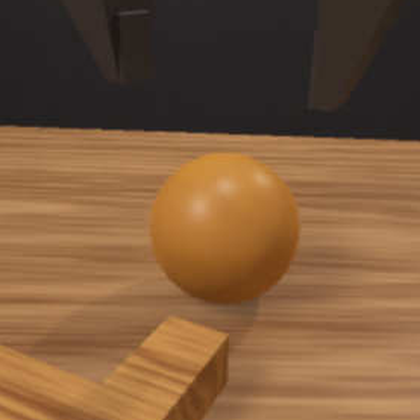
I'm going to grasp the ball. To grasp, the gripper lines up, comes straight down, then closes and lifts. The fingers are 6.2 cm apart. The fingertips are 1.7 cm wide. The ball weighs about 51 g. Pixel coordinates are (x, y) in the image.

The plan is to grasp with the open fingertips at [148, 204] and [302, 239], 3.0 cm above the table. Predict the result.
It's held firmly, and lifts cleanly.
